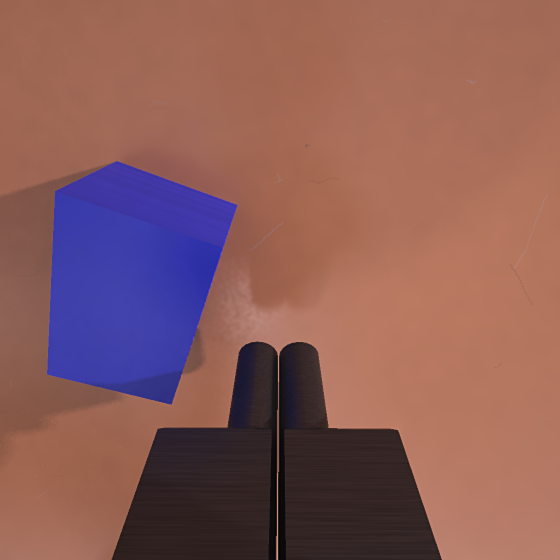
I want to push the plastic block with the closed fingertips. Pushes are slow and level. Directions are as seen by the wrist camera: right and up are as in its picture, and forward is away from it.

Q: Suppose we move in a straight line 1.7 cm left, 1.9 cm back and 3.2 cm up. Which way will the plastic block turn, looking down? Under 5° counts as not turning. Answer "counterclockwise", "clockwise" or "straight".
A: counterclockwise

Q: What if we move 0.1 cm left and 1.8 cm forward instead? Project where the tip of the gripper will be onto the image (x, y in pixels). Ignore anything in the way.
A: (276, 352)
